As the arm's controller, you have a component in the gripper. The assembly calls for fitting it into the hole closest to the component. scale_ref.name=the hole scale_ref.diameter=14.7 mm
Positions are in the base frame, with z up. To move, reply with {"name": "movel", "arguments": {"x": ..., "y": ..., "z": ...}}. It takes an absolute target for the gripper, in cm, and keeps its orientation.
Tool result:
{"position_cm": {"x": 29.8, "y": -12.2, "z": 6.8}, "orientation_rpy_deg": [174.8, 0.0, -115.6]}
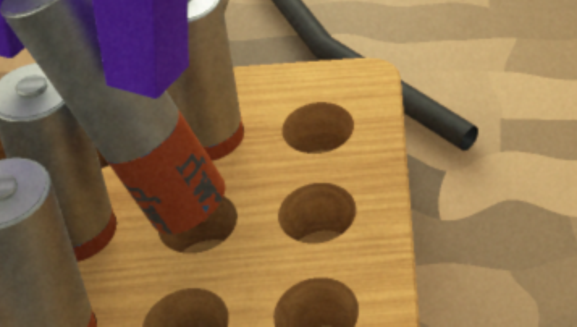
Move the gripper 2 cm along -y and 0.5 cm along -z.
{"name": "movel", "arguments": {"x": 29.8, "y": -14.2, "z": 6.3}}
